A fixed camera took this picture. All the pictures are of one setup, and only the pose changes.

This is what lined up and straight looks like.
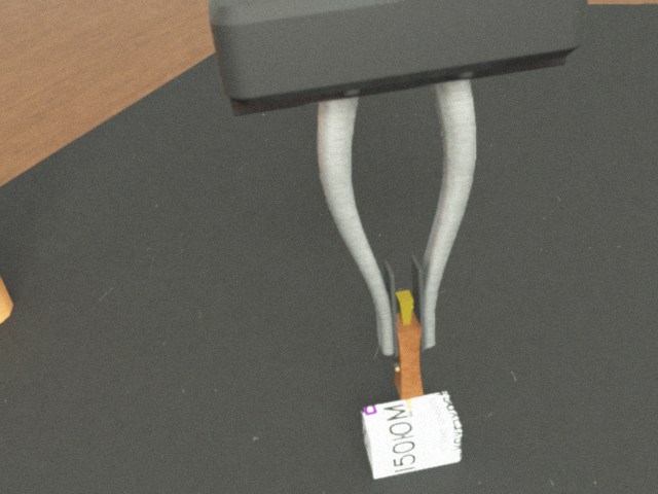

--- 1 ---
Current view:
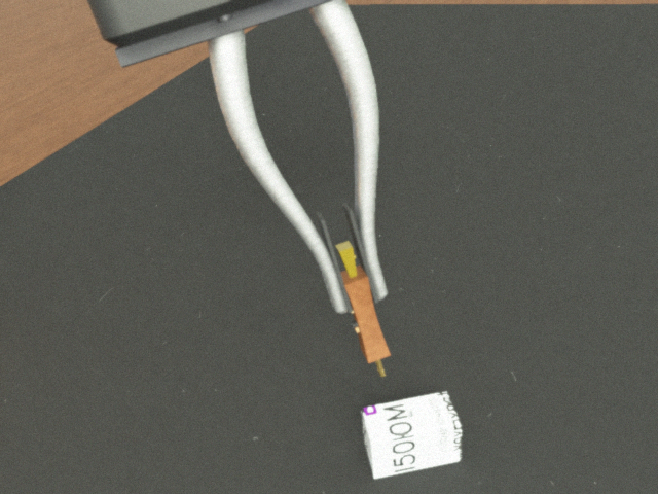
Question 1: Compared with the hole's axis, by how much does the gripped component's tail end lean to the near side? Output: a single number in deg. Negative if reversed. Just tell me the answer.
-8
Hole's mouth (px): (409, 413)
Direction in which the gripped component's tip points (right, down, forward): [0.27, 0.88, 0.40]

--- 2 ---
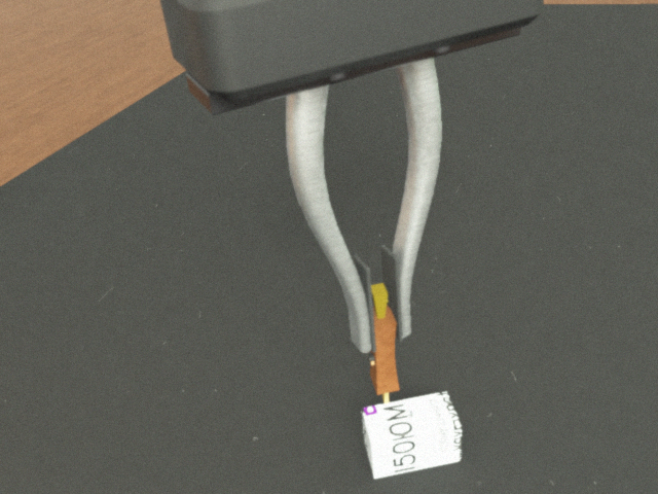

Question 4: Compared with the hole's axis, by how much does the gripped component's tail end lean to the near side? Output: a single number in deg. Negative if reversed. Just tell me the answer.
2
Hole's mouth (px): (409, 413)
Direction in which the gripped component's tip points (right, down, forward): [0.09, 0.82, 0.57]

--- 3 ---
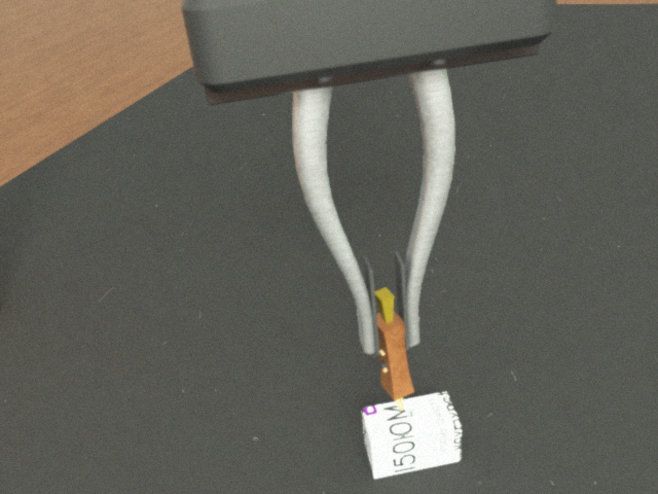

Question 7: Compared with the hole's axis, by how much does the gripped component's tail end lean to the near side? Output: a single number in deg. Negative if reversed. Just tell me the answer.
-1
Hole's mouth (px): (409, 413)
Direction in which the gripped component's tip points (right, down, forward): [0.16, 0.84, 0.52]

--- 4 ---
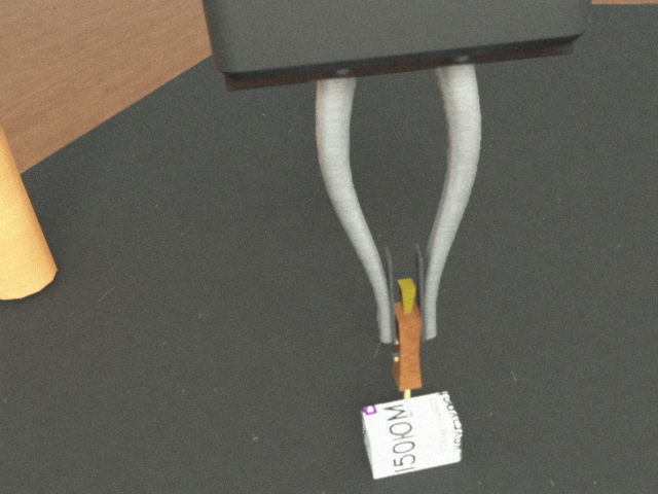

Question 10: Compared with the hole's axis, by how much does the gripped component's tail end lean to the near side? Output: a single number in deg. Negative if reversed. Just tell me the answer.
0
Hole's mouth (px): (409, 413)
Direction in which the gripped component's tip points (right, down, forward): [0.06, 0.84, 0.54]

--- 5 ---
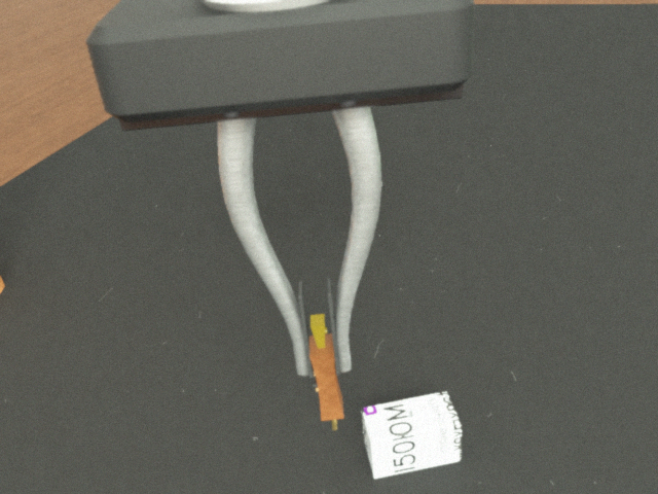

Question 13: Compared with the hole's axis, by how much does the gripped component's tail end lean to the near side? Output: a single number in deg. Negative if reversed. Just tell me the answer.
1
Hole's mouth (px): (409, 413)
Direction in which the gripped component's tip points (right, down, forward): [0.11, 0.82, 0.56]

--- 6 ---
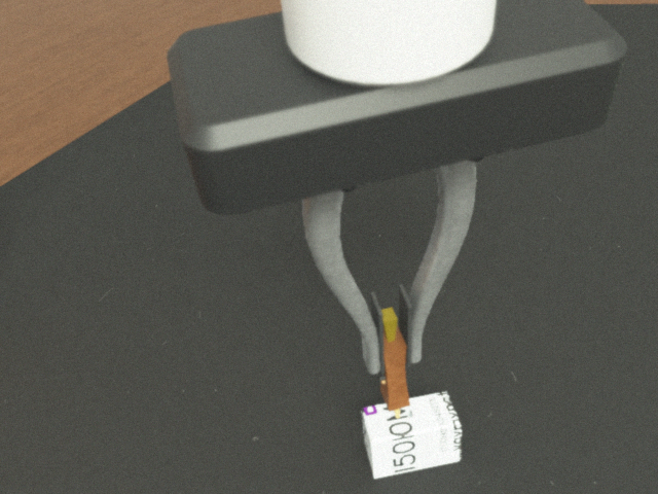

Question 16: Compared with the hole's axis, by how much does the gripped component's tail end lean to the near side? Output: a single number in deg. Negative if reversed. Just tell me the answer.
6
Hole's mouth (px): (409, 413)
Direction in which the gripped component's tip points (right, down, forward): [0.12, 0.77, 0.63]

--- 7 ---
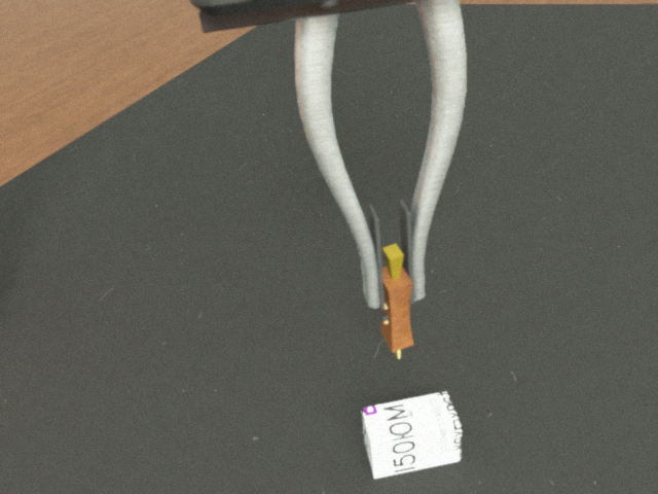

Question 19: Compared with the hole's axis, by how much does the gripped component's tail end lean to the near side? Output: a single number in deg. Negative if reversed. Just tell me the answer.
11
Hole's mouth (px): (409, 413)
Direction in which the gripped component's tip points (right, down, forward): [0.10, 0.72, 0.69]
